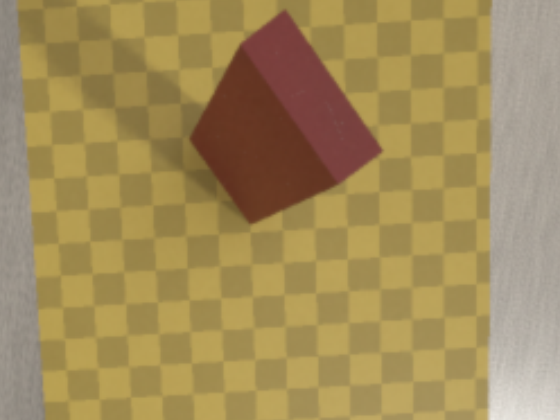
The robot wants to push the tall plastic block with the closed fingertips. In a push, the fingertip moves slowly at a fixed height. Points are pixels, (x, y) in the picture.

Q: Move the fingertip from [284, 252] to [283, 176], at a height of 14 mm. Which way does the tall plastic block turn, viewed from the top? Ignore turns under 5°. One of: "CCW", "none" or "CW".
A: CCW
